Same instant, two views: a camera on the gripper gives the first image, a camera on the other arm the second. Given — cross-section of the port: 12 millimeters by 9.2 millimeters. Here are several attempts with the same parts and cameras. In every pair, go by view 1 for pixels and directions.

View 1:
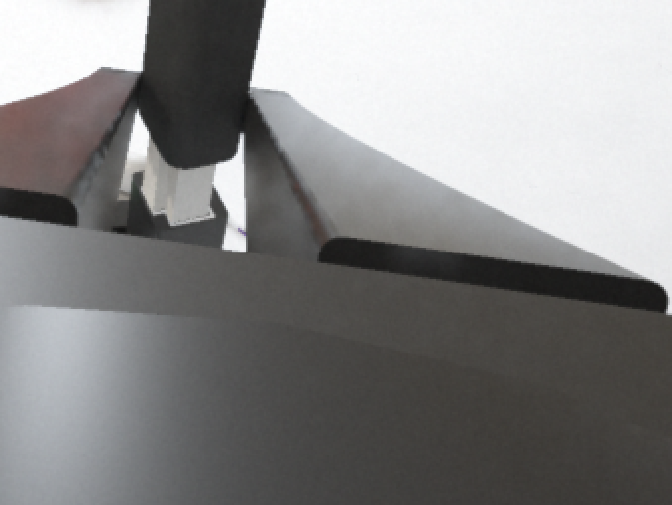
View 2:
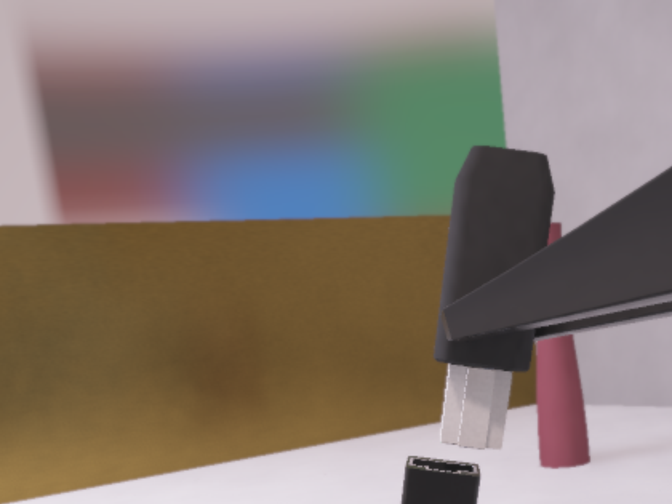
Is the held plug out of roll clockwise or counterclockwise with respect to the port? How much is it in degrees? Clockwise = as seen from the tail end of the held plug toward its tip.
1.0 degrees counterclockwise
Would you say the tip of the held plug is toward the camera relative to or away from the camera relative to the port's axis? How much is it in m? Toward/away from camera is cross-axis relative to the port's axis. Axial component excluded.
0.005 m toward
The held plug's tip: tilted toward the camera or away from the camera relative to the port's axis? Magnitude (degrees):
0.0 degrees
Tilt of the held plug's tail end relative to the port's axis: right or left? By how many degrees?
0.0 degrees
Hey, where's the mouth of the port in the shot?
(179, 194)

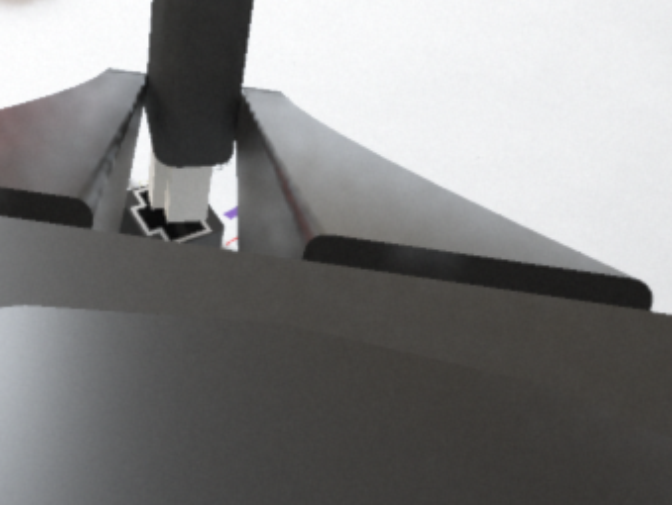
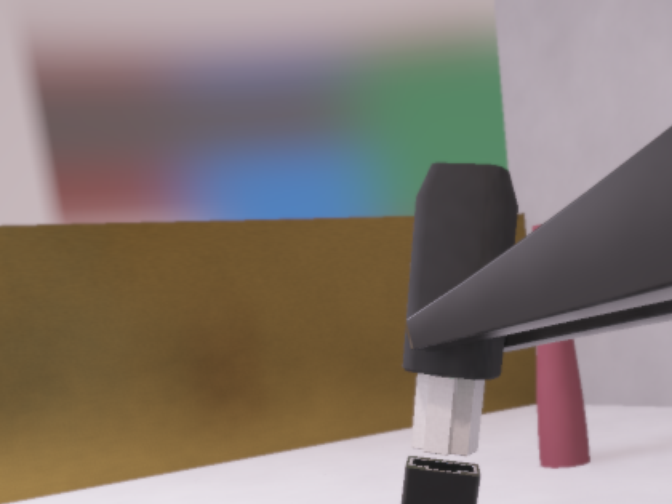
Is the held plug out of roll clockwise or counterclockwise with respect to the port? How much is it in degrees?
19.5 degrees clockwise
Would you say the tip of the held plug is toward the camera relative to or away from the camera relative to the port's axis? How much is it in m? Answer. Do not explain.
0.001 m away
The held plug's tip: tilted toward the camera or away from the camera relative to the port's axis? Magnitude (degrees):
0.9 degrees toward
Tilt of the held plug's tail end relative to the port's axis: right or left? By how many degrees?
2.1 degrees left
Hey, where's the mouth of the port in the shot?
(171, 211)

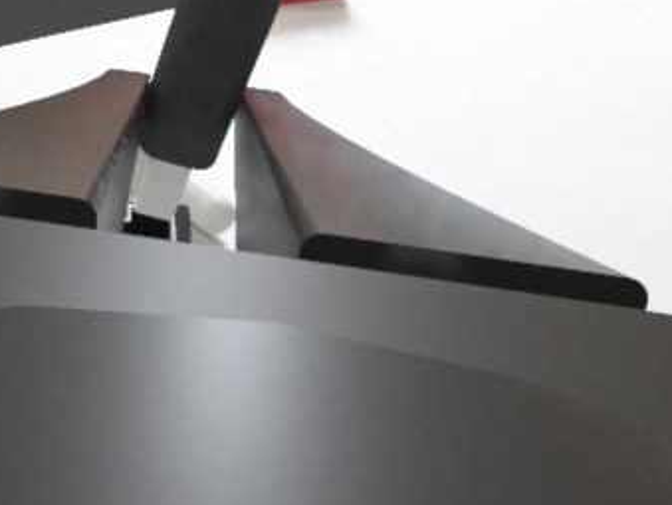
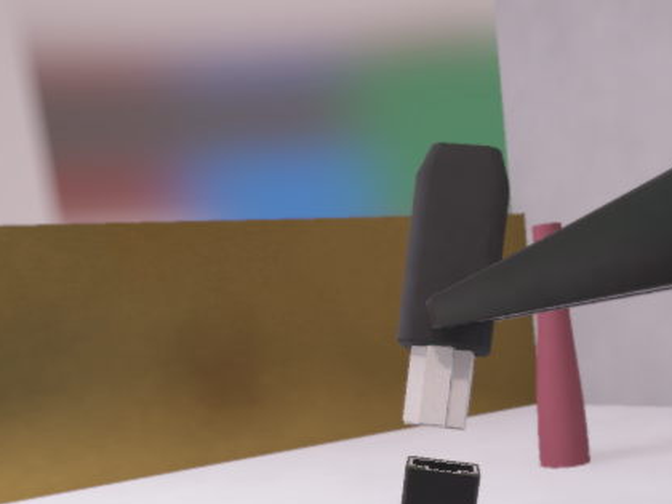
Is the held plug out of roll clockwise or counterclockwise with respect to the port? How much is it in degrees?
7.0 degrees clockwise
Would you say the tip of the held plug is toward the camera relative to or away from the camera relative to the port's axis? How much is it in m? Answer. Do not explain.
0.003 m away
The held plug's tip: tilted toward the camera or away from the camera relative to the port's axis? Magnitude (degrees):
1.3 degrees toward
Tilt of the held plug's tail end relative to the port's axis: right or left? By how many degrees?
9.5 degrees right
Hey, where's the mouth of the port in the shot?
(151, 233)
